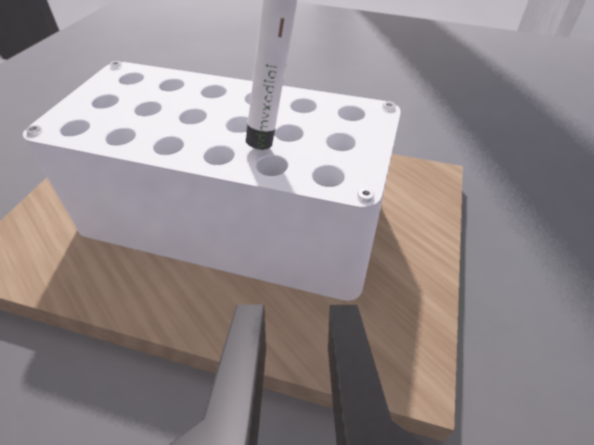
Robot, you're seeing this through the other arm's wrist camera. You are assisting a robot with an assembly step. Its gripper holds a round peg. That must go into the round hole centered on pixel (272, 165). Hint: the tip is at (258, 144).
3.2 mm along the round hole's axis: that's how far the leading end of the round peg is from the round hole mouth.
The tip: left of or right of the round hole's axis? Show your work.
Tip at (258, 144), round hole at (272, 165)
Gap along the axis ≈ 3.2 mm
Pushed straight in, it lands at (259, 150)
Its miss has a component of 12.0 px left
Scale that way ≈ 2.51 px/mm
Offset = 12.0 / 2.51 = 4.8 mm
=> left
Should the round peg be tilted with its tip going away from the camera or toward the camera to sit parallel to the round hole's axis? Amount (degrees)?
away, 10°
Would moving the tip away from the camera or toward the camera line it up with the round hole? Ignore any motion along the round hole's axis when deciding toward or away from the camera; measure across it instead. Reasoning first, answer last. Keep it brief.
Tip at (258, 144), round hole at (272, 165)
Gap along the axis ≈ 3.2 mm
Pushed straight in, it lands at (259, 150)
Its miss has a component of 15.1 px away from the camera
Scale that way ≈ 1.56 px/mm
Offset = 15.1 / 1.56 = 9.7 mm
=> toward
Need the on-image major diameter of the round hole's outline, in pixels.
32 px
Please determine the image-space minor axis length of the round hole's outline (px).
20 px
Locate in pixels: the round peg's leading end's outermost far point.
(258, 138)
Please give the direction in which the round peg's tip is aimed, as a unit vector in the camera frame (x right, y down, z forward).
[-0.19, 0.80, 0.57]
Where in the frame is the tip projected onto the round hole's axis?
(271, 158)
